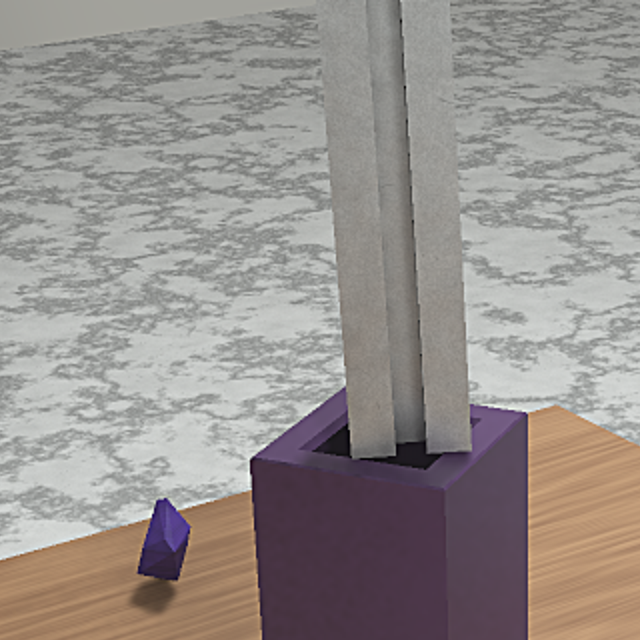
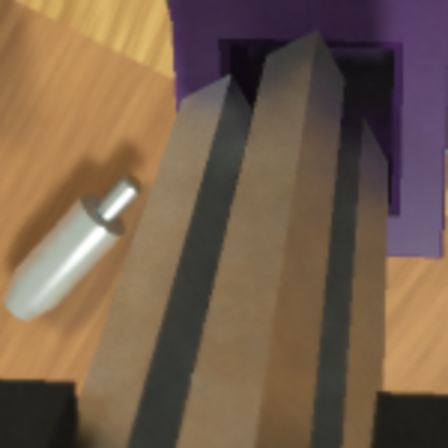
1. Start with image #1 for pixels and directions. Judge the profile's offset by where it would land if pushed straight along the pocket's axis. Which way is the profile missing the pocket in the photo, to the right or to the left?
It's missing it to the right.
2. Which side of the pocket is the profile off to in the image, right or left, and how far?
Right, 3.0 mm
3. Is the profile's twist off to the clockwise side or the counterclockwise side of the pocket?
counterclockwise
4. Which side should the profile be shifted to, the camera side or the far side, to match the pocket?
The far side, 1.4 mm.
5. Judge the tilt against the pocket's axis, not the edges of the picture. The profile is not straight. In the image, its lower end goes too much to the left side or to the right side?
right
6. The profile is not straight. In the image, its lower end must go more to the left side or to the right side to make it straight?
left
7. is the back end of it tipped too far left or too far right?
left
